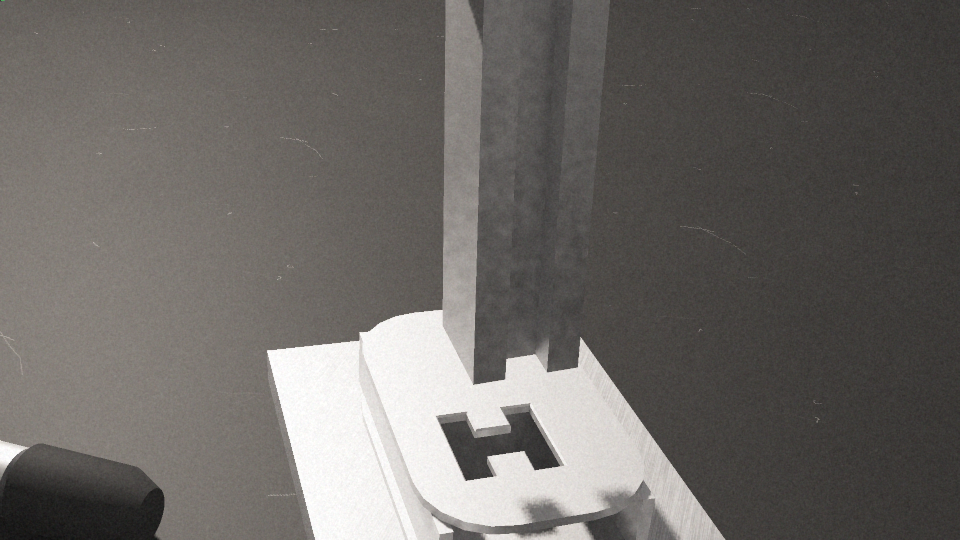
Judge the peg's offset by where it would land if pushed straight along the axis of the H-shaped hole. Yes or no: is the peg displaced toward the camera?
Yes

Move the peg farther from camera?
Yes

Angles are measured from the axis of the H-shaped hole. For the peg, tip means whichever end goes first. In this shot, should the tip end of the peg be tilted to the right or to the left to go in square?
It should be tilted to the left.
